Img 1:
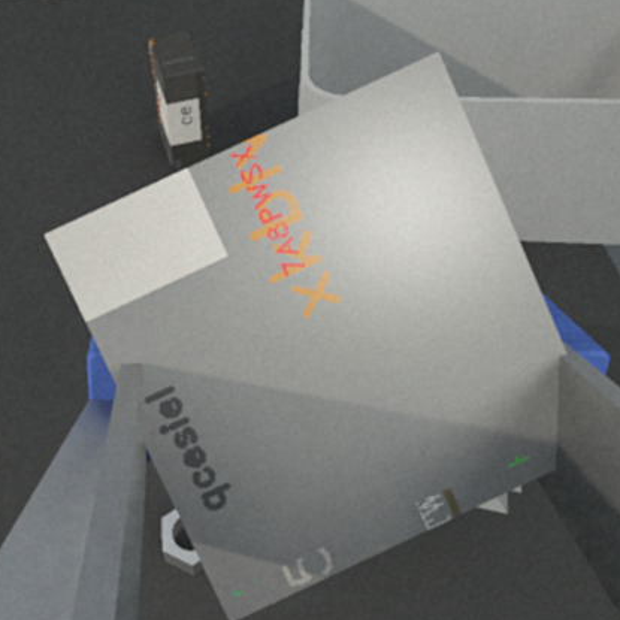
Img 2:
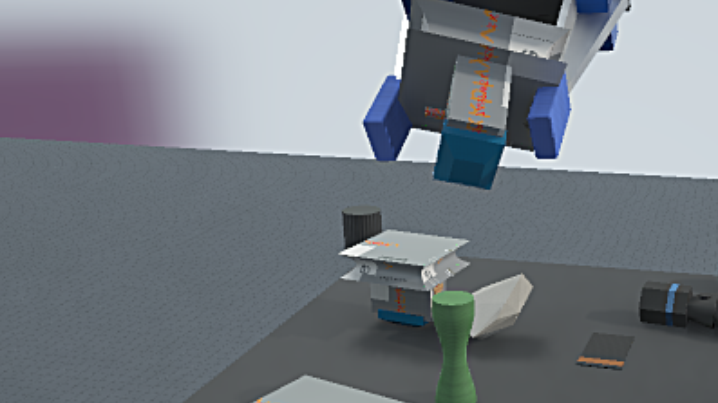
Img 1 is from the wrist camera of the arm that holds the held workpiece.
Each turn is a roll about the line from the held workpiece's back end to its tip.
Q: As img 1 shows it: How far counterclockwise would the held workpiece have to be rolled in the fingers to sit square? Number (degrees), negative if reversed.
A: -25
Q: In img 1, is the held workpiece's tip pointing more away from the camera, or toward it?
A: away
